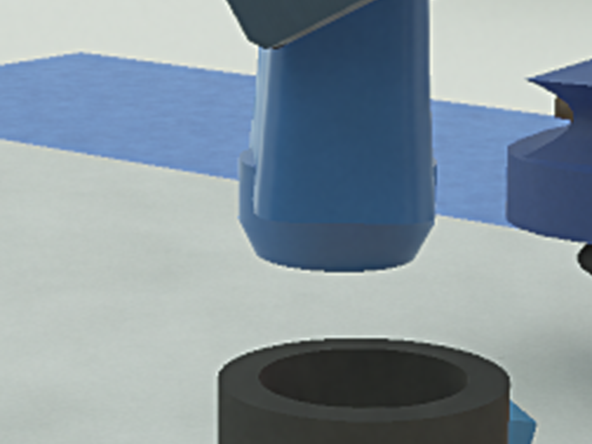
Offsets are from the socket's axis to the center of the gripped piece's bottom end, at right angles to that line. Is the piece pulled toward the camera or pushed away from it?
pushed
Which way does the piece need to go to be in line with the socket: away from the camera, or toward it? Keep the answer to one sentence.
It needs to go toward the camera.
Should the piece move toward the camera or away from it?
toward
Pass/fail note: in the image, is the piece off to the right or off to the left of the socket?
Off to the left
